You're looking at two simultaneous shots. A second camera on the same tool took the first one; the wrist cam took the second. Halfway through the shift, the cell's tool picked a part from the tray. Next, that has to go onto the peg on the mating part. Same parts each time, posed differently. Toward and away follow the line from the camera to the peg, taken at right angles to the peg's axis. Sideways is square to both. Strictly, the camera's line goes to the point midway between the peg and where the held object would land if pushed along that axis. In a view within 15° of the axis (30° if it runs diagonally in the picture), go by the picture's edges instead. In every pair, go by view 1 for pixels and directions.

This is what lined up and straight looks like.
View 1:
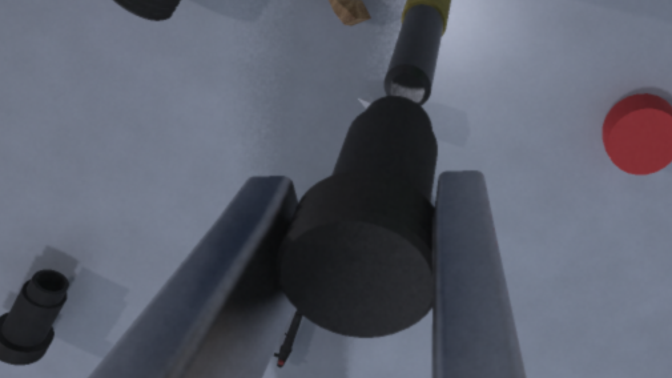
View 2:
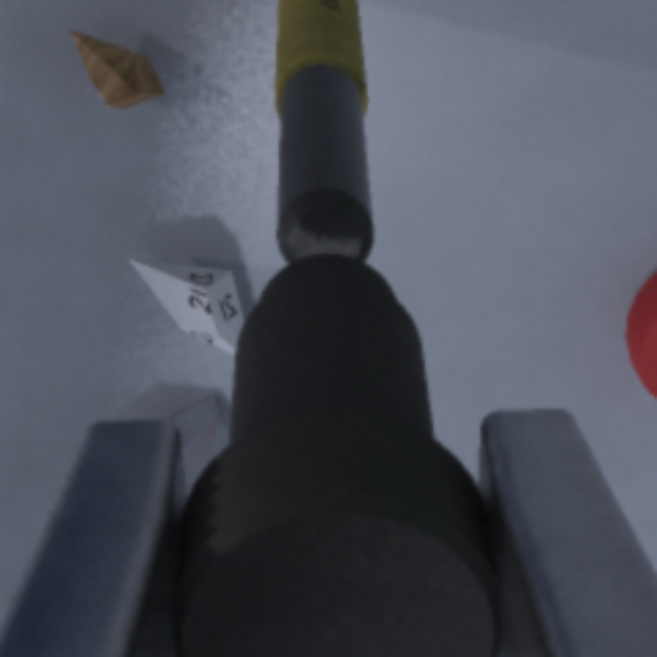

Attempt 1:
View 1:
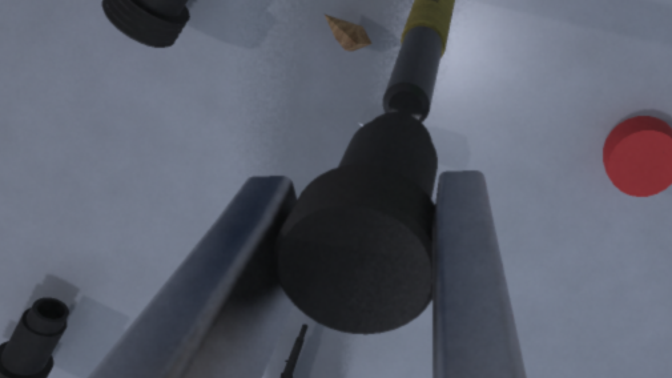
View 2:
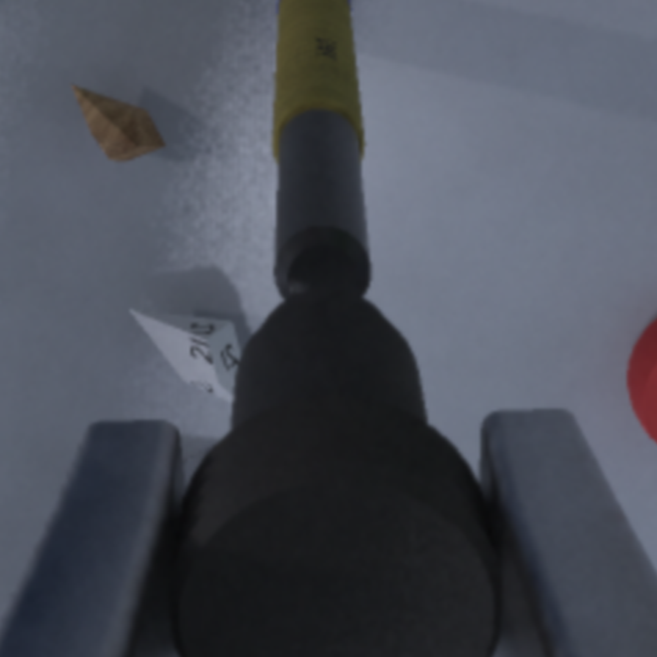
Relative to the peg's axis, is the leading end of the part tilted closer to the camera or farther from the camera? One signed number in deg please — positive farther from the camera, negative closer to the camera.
4
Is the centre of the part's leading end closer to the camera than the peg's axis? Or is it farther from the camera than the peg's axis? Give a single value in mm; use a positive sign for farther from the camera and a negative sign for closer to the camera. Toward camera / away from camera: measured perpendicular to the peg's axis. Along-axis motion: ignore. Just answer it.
1.6
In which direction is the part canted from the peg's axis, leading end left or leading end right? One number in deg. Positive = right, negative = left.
1

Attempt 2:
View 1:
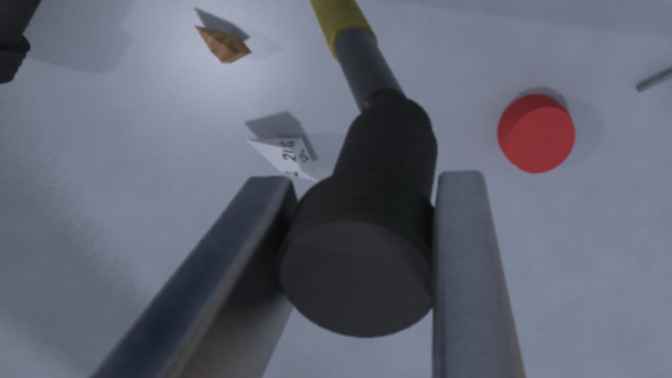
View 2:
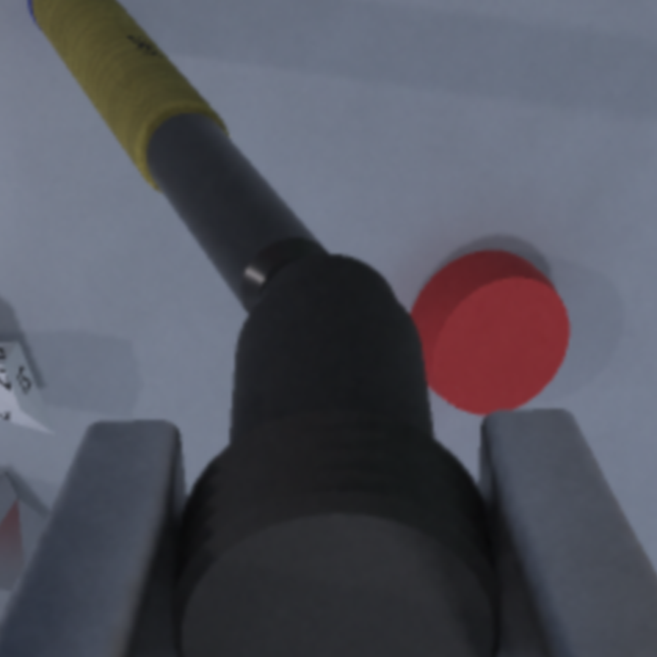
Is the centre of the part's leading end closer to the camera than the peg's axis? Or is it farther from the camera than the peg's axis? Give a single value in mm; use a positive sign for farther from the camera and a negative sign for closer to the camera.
-1.8
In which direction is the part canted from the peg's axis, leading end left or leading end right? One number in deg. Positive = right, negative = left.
18

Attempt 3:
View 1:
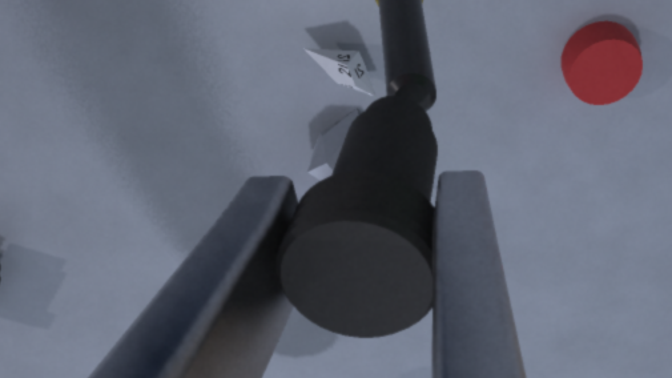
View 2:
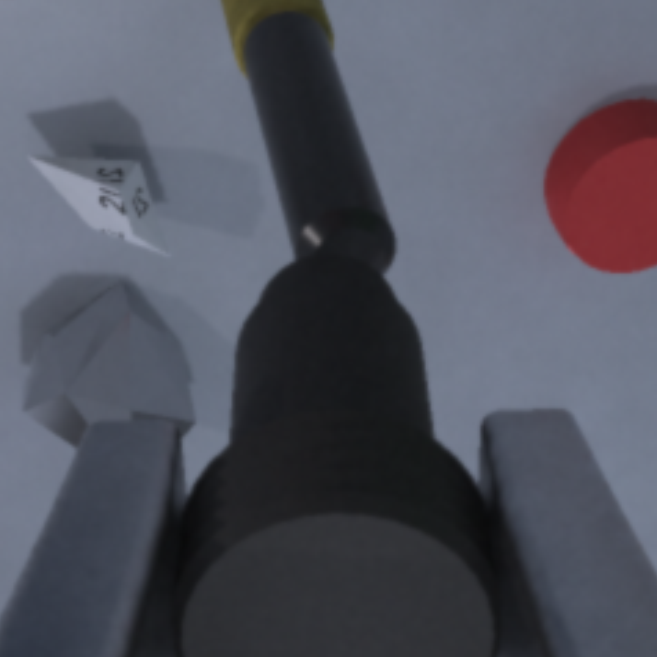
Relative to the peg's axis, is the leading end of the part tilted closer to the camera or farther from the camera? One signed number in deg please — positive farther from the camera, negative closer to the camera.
11
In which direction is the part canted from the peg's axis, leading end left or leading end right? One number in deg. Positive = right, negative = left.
9
